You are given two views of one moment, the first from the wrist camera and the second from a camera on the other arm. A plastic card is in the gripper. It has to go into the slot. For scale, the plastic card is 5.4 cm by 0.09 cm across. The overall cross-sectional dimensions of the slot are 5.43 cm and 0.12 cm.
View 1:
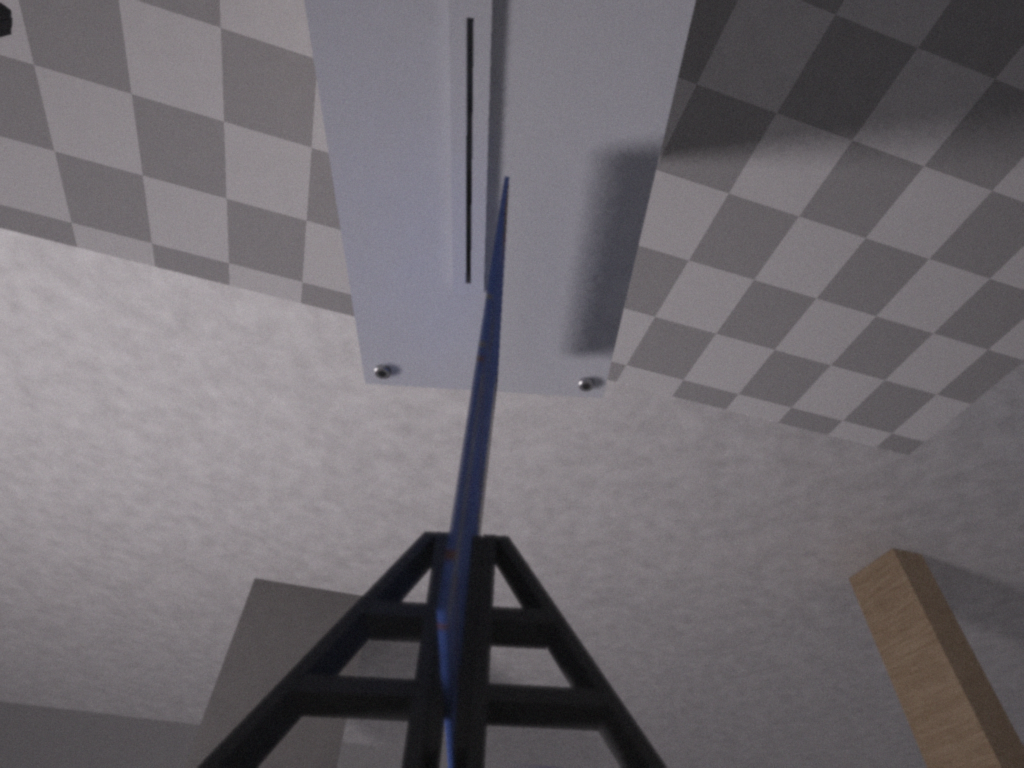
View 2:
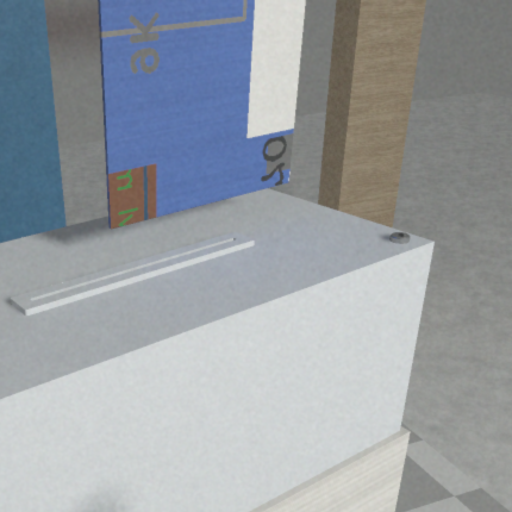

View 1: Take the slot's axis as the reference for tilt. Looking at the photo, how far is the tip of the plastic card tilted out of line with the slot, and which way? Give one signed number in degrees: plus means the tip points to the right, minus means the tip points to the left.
2°
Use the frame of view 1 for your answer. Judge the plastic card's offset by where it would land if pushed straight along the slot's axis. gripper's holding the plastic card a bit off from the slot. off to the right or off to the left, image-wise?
to the right
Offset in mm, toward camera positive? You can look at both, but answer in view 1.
-23 mm
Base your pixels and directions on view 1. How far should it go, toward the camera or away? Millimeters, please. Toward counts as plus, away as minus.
+23 mm
